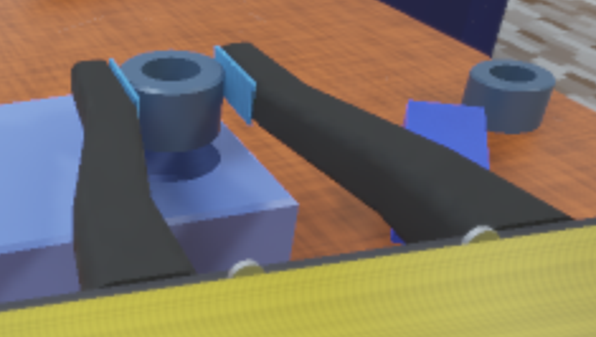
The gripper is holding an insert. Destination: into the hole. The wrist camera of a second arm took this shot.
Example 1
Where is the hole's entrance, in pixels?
(166, 155)
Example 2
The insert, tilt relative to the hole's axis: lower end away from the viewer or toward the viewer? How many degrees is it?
0 degrees
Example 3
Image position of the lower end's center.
(168, 128)
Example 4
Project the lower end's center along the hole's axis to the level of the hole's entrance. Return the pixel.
(166, 155)
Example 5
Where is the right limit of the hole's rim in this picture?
(220, 157)
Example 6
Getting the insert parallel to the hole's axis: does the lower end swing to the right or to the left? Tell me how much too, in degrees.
0 degrees
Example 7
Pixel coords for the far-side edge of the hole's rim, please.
(168, 132)
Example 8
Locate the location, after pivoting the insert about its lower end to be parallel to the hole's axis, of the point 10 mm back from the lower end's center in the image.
(170, 89)
